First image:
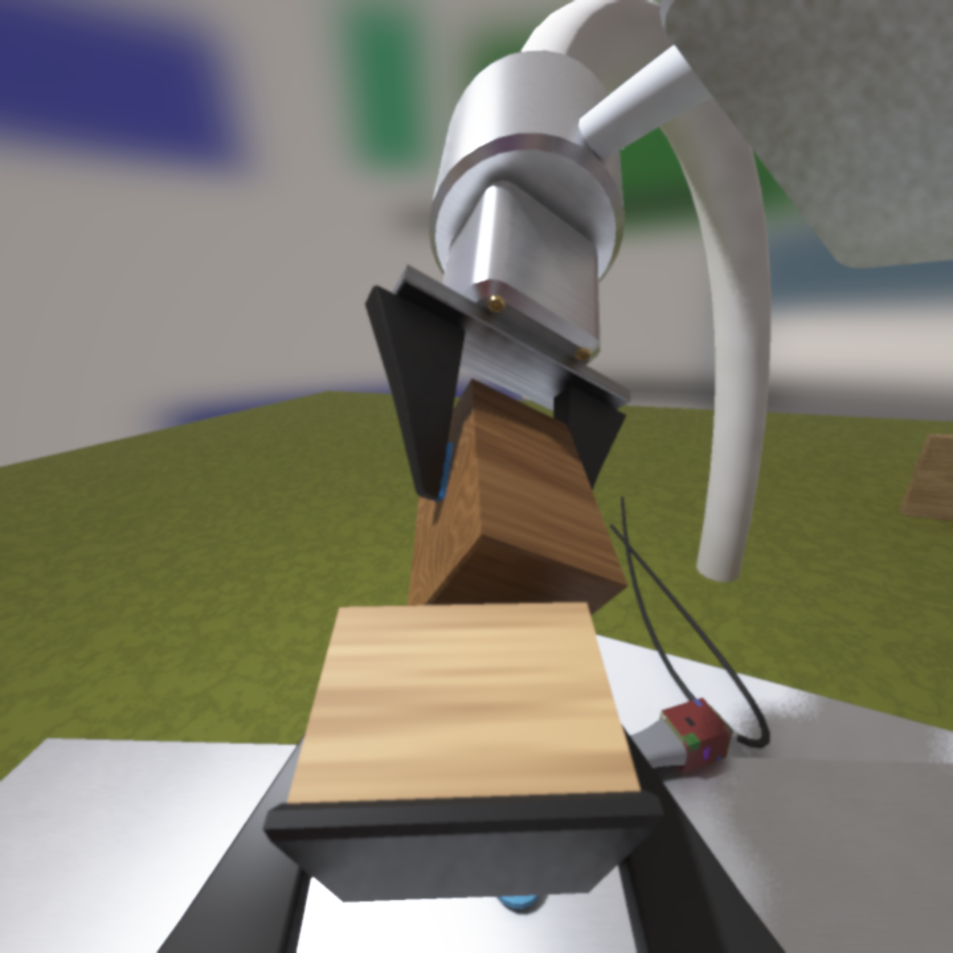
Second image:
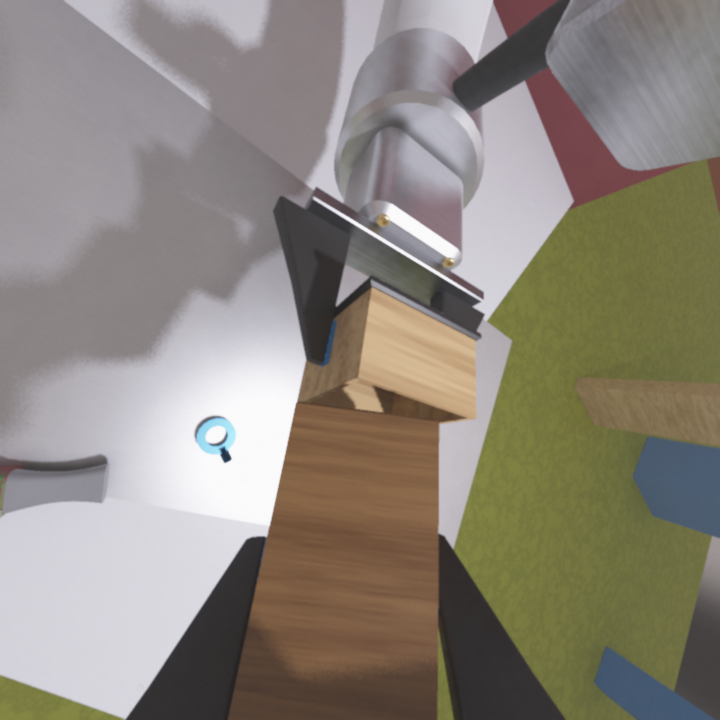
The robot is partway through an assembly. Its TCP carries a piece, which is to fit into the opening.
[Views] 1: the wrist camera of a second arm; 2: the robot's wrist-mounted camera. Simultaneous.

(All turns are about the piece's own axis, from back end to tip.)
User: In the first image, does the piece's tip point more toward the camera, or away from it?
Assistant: toward

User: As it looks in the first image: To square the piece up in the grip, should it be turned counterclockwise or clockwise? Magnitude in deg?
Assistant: clockwise, 2°
